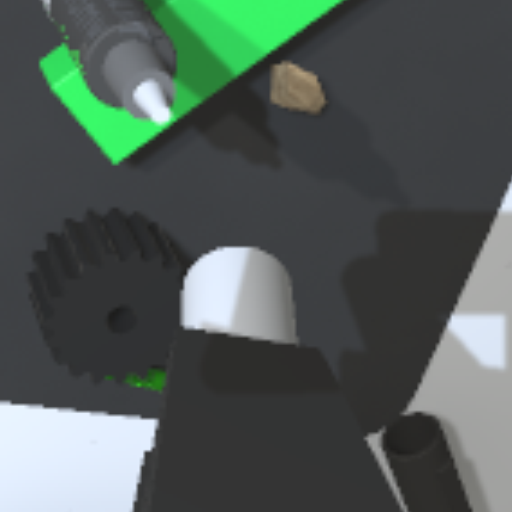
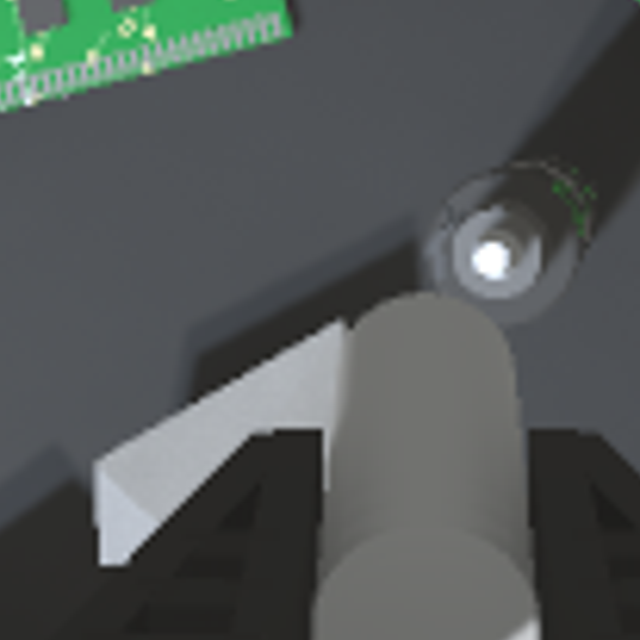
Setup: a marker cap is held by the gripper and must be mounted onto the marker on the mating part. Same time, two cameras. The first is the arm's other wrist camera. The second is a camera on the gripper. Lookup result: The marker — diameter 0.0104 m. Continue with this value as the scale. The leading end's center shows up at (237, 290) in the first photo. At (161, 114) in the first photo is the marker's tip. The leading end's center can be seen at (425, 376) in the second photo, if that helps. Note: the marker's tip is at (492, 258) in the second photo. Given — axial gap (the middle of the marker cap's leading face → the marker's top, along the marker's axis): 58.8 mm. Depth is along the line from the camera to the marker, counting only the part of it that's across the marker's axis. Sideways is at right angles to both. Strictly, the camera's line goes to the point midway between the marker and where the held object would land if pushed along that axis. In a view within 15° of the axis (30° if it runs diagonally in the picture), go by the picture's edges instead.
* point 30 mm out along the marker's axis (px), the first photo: (213, 199)
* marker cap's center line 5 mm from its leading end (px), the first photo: (238, 312)
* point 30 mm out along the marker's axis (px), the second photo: (471, 277)
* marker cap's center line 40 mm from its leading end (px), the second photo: (425, 602)
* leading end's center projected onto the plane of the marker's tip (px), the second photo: (475, 315)
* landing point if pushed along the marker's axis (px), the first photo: (128, 104)

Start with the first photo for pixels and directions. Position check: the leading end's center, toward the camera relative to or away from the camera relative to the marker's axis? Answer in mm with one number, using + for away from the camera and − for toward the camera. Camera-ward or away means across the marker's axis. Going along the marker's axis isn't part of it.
-4.8

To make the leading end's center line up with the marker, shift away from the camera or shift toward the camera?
away

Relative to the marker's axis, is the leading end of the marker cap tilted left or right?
right

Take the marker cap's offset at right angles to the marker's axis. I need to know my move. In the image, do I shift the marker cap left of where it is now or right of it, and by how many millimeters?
Right of it, 3.6 mm
